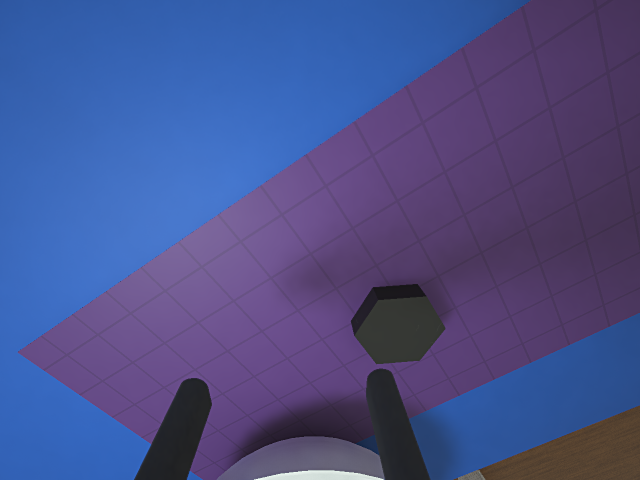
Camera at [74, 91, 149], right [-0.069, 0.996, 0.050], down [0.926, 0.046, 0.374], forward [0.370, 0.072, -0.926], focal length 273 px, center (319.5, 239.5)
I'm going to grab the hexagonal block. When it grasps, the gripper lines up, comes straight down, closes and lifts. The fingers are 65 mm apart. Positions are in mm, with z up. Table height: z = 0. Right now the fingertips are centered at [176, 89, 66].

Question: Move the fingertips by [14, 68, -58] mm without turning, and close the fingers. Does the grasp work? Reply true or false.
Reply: true

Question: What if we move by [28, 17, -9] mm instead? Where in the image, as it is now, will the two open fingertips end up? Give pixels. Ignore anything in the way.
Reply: [256, 417] and [388, 409]

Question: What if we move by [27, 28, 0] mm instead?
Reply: [277, 435] and [416, 427]
